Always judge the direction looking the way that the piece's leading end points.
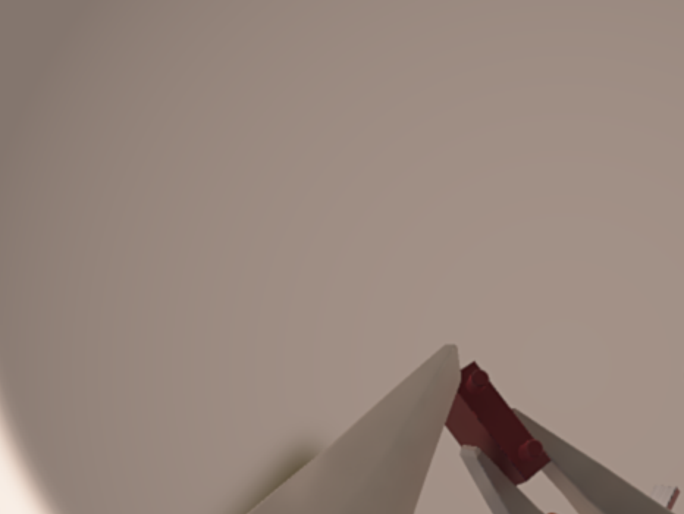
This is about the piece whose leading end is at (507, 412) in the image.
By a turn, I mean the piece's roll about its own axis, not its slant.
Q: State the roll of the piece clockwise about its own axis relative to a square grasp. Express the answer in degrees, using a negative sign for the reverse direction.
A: -13
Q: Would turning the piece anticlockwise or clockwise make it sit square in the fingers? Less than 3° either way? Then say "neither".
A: Clockwise
